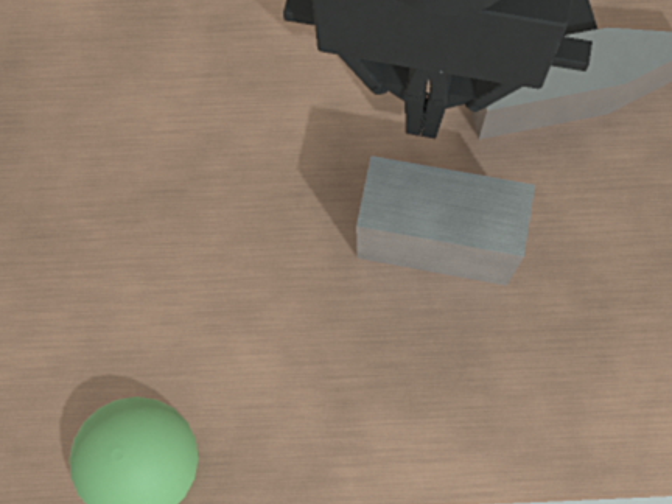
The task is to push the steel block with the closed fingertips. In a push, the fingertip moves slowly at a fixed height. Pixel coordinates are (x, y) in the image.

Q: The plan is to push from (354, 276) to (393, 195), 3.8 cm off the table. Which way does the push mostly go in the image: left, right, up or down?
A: up

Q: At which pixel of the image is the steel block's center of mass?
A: (441, 223)

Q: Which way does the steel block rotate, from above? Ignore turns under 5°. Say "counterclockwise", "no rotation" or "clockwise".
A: clockwise
